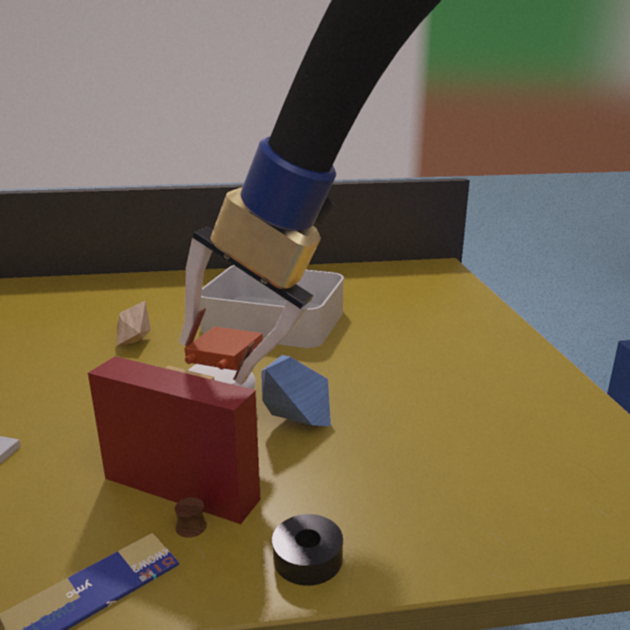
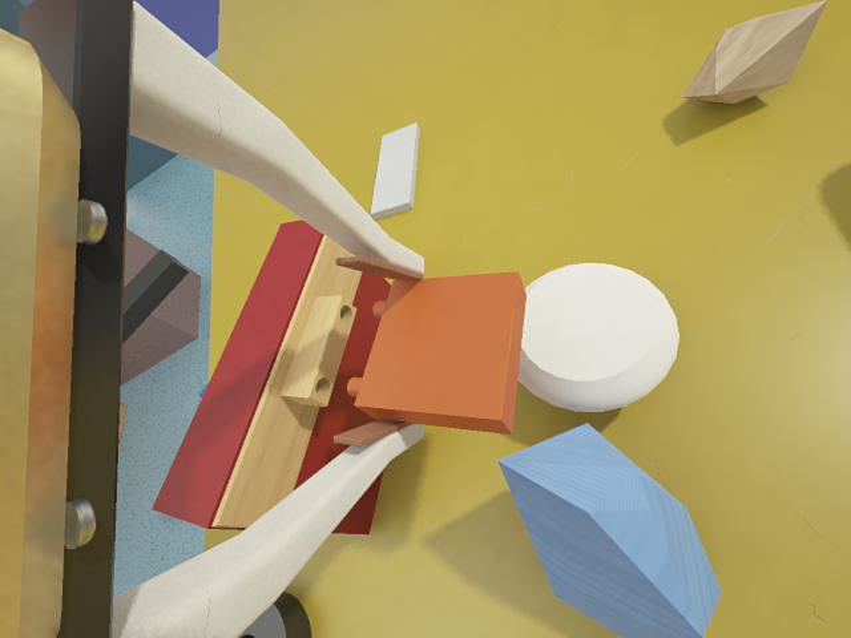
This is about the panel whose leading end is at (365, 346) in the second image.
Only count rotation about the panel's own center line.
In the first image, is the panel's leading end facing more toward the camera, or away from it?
toward
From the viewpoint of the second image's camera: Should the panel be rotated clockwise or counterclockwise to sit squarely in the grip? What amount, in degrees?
counterclockwise, 29 deg
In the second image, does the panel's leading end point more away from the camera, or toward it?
away
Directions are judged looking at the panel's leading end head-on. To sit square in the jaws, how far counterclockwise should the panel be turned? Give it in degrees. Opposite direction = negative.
-29
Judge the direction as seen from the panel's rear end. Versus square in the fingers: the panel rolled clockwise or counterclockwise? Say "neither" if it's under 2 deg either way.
clockwise
